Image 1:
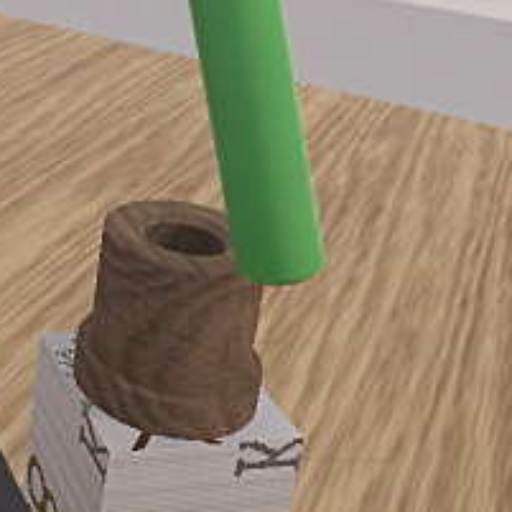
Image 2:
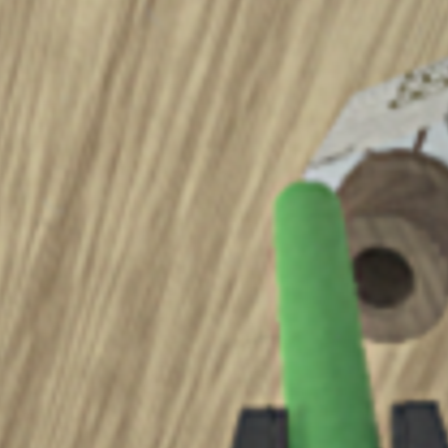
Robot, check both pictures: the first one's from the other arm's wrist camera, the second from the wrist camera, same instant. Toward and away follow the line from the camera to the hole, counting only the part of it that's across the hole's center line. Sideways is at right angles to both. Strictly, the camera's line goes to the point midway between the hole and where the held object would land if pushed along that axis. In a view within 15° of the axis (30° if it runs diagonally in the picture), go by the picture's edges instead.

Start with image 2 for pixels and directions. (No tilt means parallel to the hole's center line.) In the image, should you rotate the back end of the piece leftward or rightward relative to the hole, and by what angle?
Leftward, 18°
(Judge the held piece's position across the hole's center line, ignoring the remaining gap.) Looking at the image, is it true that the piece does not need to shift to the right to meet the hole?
No
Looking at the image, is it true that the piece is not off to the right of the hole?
Yes
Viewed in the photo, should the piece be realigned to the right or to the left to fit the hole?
Right
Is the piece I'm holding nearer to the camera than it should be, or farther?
It's nearer than it should be.
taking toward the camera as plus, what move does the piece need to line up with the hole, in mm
-8.2 mm
